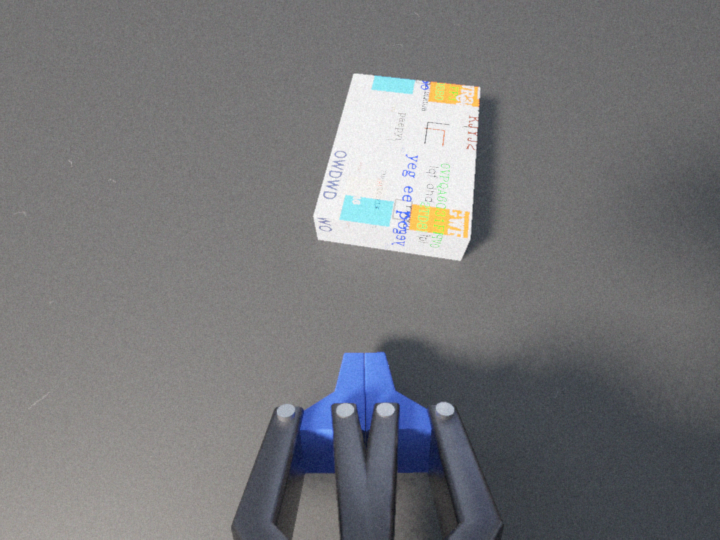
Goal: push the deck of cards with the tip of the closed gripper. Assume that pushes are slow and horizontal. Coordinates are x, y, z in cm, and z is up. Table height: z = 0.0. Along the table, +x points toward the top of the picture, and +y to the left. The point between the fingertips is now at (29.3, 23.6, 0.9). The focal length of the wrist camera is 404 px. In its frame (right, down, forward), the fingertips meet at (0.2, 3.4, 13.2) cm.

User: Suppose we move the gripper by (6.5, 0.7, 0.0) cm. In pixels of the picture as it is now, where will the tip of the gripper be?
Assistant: (347, 209)

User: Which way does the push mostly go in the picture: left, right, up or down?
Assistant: up

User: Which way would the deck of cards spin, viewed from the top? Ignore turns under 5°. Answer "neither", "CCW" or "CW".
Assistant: CW
